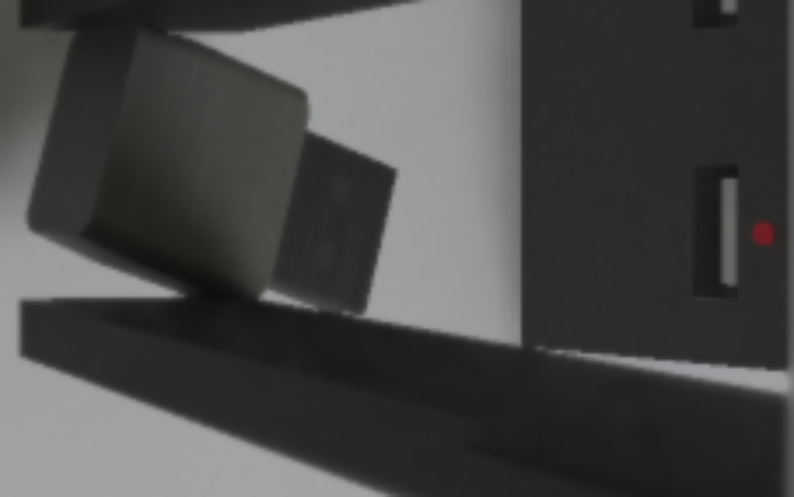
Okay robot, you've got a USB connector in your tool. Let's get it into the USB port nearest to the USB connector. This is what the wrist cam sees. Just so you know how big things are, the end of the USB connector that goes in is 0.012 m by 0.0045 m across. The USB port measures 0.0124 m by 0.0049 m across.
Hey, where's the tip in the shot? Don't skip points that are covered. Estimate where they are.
(363, 241)
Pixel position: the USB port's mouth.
(715, 231)
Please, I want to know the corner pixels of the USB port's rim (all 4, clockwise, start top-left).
(692, 163), (738, 163), (738, 301), (692, 298)
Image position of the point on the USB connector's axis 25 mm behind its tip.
(126, 145)
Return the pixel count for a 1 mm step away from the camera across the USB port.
9.4
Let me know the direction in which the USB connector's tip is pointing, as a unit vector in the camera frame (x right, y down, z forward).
[0.80, 0.30, 0.53]
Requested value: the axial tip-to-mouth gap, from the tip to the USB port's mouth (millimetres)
44.1 mm
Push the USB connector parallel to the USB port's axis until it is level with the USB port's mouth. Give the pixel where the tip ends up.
(714, 231)
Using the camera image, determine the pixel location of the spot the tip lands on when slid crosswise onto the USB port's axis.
(364, 241)
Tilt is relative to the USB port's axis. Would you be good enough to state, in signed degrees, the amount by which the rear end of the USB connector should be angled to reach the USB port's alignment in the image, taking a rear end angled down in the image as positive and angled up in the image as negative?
+18°
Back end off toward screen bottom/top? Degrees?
Toward screen top, 18°
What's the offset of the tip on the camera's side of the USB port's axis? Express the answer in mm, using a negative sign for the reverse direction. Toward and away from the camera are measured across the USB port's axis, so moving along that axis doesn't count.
-0.1
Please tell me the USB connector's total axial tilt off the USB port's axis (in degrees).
18°
